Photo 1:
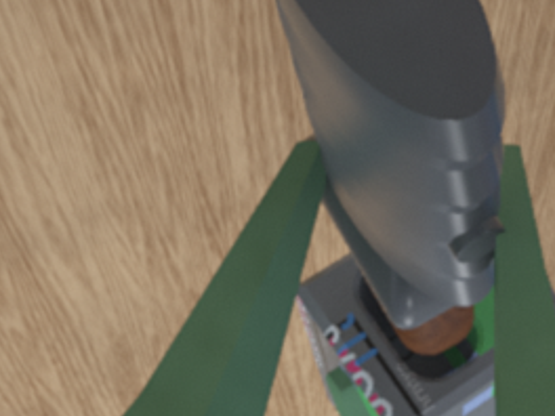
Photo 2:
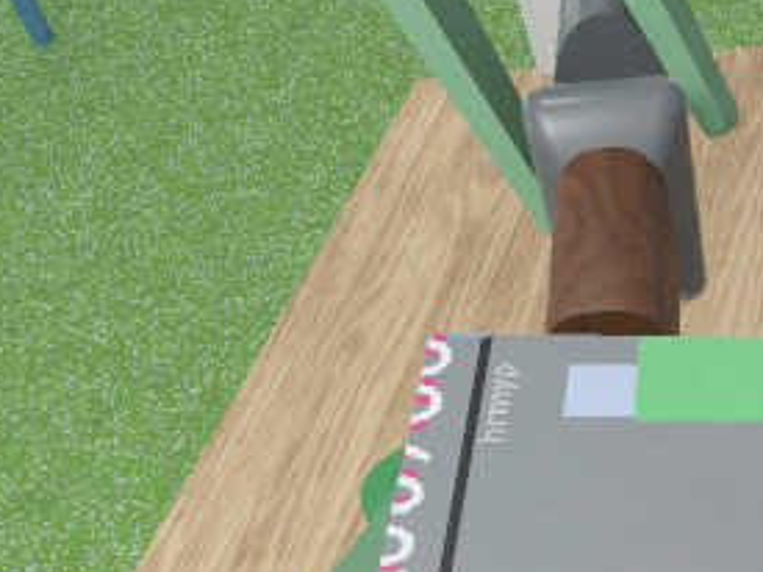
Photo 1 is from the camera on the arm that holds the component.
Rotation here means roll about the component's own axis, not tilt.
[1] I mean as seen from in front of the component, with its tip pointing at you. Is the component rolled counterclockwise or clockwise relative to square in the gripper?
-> clockwise
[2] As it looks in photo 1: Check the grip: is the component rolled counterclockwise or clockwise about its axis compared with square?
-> counterclockwise
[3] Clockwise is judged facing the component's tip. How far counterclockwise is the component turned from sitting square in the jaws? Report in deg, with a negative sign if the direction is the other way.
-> -32
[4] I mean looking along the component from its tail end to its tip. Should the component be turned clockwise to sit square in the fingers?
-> yes
